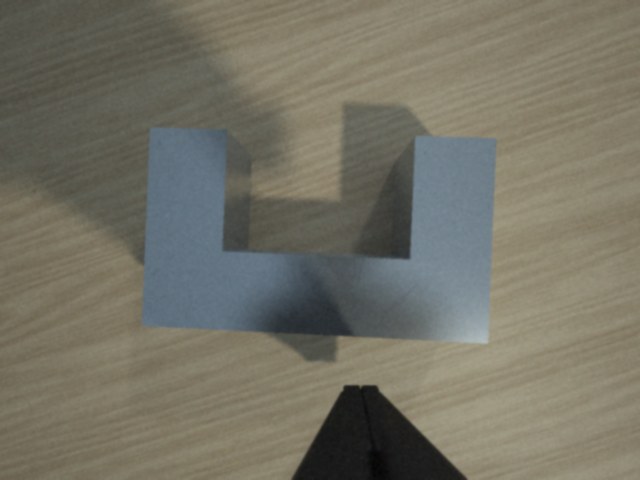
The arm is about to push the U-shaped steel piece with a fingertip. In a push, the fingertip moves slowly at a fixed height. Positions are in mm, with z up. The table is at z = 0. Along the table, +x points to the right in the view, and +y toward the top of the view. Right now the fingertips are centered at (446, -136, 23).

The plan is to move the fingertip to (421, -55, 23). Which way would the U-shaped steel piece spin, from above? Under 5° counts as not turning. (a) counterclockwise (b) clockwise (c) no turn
c
